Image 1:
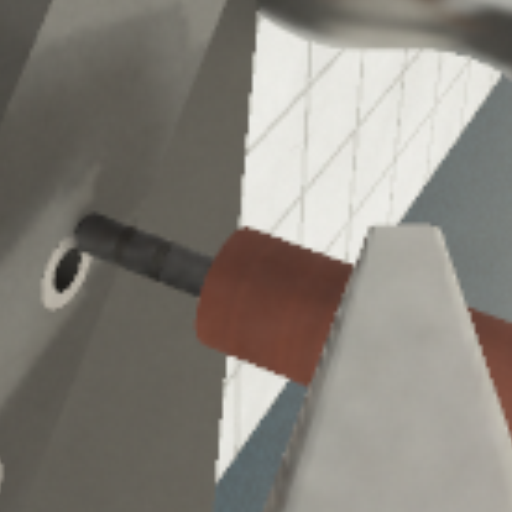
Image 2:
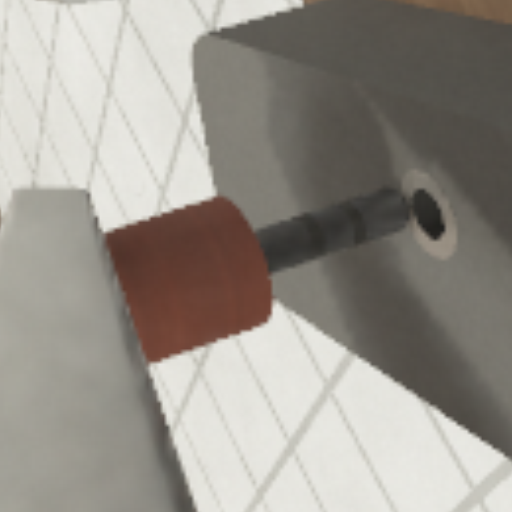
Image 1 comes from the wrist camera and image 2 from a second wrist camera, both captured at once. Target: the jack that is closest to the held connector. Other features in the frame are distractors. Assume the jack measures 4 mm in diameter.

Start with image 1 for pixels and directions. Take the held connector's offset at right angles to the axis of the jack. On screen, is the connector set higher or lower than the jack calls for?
higher
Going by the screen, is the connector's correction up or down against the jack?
The correction is down on the screen.
